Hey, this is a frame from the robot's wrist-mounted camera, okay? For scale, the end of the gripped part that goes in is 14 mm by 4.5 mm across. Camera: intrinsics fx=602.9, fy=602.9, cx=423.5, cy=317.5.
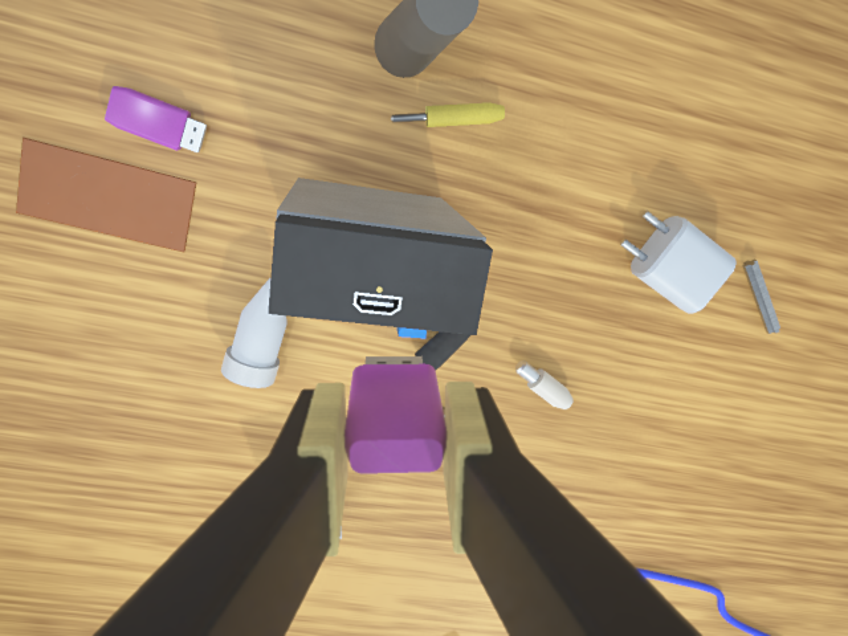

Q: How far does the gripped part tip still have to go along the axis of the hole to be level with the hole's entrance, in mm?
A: 60.6 mm
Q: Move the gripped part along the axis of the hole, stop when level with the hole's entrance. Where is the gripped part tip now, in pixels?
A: (379, 295)
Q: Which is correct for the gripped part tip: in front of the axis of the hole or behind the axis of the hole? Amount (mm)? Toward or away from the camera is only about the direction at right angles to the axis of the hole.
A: in front, 3.1 mm
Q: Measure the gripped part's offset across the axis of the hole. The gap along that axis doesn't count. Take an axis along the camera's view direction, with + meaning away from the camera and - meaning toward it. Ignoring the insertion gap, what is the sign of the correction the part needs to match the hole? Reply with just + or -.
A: +
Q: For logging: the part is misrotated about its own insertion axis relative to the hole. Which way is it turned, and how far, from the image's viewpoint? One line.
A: counterclockwise 8 degrees
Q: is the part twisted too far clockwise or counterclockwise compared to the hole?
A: counterclockwise
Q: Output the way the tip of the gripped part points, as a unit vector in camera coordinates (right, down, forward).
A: [-0.06, -0.31, 0.95]
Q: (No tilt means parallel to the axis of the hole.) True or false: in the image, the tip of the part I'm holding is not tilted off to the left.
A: True
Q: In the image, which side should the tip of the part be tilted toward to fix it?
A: Left
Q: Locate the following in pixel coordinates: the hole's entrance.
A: (377, 304)
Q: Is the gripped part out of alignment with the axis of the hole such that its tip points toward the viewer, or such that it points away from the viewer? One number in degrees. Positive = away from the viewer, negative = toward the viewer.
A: 1
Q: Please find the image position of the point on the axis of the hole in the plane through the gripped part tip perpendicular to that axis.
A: (390, 376)
